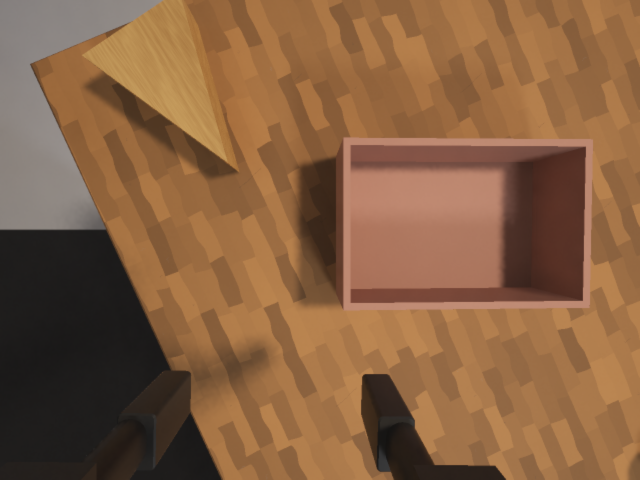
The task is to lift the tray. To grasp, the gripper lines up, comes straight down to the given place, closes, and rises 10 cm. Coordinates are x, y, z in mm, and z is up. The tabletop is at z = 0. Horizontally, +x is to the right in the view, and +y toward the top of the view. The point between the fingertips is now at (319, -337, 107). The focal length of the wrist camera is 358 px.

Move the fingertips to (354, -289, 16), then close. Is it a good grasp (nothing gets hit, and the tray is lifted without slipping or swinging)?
Yes
